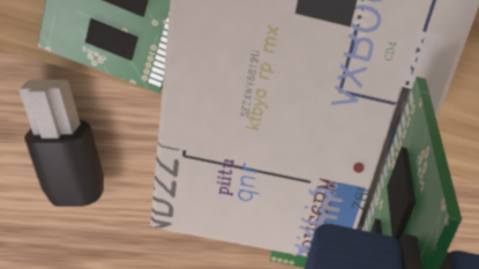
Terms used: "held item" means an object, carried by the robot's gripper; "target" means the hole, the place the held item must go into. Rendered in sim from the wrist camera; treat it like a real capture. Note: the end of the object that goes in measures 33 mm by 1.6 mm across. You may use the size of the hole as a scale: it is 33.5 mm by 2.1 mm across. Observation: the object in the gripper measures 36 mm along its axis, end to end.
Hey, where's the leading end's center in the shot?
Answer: [390, 162]
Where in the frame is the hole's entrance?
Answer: [381, 171]
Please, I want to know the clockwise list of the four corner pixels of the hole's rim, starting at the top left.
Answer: [402, 87], [414, 90], [363, 243], [352, 241]
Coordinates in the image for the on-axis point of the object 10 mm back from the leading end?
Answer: [394, 197]
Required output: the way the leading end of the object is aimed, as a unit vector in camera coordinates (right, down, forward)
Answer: [-0.01, -0.59, 0.81]
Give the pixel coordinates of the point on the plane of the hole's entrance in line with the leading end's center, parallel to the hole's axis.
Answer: [388, 149]
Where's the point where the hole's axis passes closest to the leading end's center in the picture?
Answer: [382, 185]
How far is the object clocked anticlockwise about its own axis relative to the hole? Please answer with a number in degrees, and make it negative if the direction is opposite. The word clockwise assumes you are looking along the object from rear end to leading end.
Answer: -1
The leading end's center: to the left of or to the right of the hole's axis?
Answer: Right
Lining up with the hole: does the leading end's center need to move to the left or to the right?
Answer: Left
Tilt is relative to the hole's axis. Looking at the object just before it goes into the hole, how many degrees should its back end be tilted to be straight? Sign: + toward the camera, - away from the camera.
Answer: +2°
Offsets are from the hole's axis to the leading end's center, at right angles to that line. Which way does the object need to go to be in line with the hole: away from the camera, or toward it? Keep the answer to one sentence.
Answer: It needs to go away from the camera.
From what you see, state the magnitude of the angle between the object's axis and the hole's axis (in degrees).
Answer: 2 degrees
